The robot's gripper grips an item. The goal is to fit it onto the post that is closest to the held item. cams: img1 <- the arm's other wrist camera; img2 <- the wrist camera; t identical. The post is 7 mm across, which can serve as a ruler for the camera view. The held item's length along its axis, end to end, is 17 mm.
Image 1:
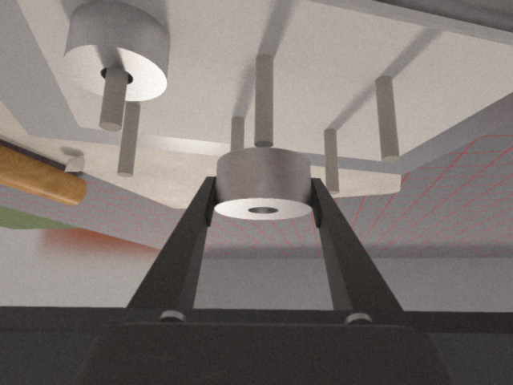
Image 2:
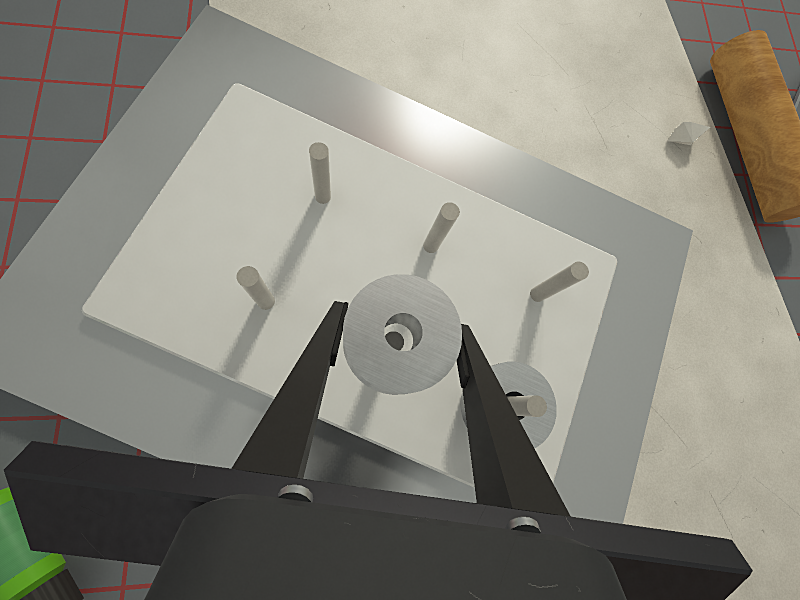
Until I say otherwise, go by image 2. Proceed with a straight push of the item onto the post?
Yes. It's lined up and straight, so guide it straight on.
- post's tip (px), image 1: (263, 144)
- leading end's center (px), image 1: (263, 164)
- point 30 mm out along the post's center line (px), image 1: (262, 226)
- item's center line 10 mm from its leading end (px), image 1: (263, 191)
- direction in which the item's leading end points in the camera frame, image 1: [0.01, -0.96, 0.27]
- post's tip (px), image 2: (393, 341)
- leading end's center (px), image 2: (396, 340)
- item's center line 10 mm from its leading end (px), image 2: (400, 335)
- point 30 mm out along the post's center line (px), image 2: (406, 325)
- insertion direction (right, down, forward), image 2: [-0.14, 0.25, 0.96]
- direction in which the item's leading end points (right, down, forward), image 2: [-0.14, 0.25, 0.96]
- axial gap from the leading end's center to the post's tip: 8 mm
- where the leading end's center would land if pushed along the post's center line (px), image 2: (393, 343)
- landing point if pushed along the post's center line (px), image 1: (263, 143)
